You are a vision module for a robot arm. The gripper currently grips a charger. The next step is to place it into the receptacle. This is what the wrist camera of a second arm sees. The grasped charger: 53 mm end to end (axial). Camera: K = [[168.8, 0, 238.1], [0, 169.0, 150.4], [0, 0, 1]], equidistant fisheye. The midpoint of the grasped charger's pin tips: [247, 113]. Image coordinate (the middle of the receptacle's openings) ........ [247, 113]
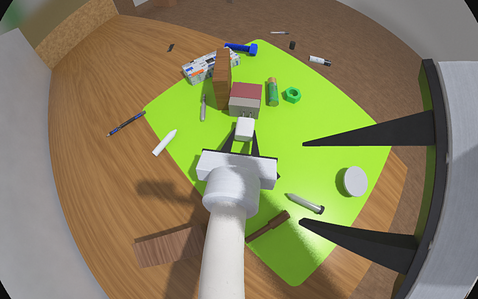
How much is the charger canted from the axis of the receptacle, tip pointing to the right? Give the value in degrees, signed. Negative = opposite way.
0
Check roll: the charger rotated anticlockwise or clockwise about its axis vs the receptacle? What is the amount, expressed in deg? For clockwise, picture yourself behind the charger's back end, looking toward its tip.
Can't tell exactly from this view: somewhere between 40° clockwise and 14° anticlockwise. I'd look again from closer, or from another side.
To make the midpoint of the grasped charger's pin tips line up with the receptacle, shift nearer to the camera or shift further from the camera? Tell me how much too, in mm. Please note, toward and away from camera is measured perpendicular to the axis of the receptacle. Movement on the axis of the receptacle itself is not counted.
Unclear from this view: probably between 6.0 mm nearer and 8.0 mm further. I'd look again from closer, or from another side.
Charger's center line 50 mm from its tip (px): [243, 137]
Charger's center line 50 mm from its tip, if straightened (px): [243, 137]
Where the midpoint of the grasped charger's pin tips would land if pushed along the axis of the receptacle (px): [247, 113]
